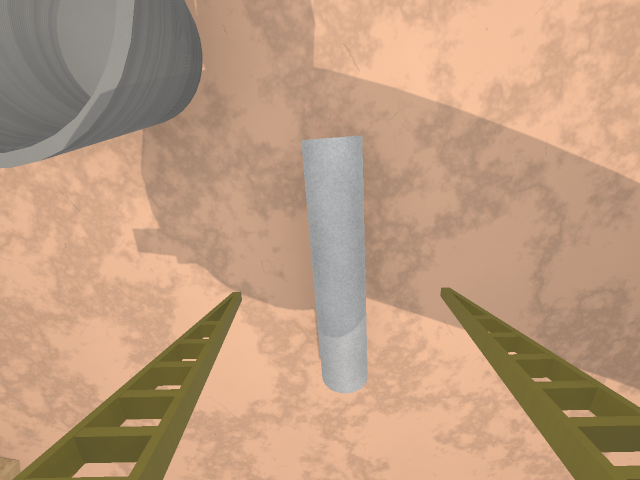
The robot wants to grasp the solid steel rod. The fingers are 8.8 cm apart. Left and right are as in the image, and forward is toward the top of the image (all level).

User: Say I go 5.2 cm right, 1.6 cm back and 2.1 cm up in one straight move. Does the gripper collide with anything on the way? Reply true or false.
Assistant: false
